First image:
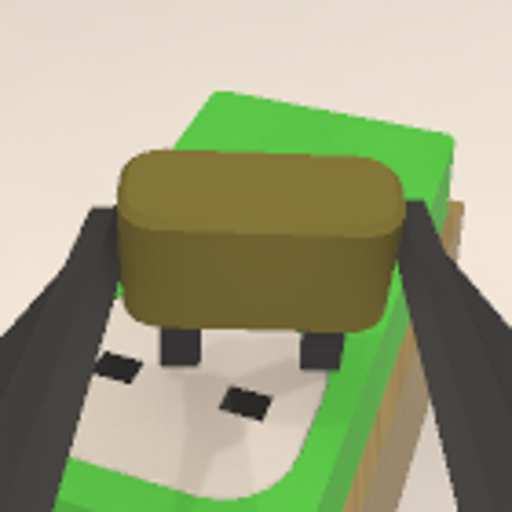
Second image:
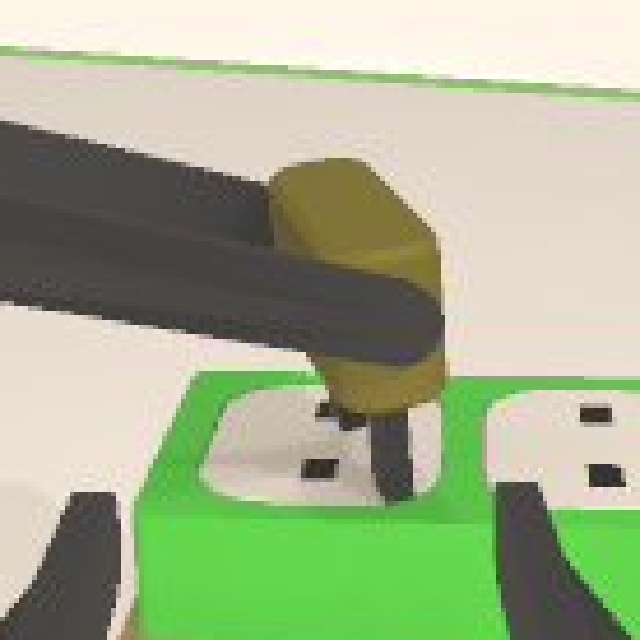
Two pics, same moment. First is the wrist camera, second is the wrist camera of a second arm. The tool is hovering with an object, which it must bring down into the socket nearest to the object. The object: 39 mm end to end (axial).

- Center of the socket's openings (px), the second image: (326, 438)
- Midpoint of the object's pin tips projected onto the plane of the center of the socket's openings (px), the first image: (250, 365)
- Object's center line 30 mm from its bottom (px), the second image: (353, 264)

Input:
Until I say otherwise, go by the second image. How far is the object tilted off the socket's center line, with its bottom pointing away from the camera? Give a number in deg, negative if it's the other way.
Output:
6
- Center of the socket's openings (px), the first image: (180, 385)

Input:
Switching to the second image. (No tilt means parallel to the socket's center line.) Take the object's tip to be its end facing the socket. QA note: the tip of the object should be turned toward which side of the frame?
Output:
Left

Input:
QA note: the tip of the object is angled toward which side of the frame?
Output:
Right
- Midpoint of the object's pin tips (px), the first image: (250, 360)
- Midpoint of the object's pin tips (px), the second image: (370, 456)

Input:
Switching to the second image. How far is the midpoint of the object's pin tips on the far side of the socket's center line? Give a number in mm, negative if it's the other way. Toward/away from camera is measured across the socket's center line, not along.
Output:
-9.5

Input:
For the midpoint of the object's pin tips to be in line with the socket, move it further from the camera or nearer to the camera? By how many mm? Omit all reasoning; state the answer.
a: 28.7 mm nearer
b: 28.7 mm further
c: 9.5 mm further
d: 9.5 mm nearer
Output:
c
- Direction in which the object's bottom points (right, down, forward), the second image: [0.08, 0.88, 0.47]
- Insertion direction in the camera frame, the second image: [0.01, 0.92, 0.38]

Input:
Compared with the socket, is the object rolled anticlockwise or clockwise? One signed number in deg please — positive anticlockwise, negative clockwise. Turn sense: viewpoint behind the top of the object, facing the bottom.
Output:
21
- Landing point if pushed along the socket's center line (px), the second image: (370, 464)
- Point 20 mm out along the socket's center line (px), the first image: (171, 293)
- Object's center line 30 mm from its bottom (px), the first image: (259, 231)
